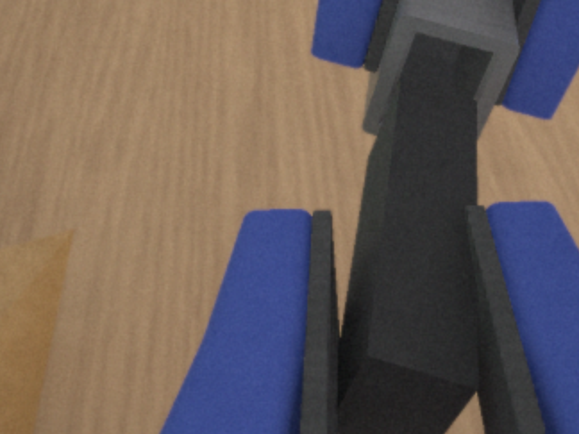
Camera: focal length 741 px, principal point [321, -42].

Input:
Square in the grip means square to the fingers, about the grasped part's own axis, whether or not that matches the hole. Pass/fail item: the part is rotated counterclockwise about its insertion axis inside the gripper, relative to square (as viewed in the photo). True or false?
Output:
False
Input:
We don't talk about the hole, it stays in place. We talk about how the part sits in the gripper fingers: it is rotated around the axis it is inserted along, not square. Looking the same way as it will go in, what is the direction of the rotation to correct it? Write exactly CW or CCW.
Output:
CCW
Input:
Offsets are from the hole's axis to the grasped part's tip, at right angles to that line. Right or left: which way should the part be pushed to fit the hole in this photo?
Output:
It should be pushed to the right.
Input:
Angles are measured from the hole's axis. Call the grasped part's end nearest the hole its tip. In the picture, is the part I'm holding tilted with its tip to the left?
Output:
No
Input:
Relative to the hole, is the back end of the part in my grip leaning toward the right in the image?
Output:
No
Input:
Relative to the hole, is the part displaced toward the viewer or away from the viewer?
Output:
Away from the viewer
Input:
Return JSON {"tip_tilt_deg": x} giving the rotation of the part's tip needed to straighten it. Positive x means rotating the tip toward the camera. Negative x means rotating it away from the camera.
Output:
{"tip_tilt_deg": -2}
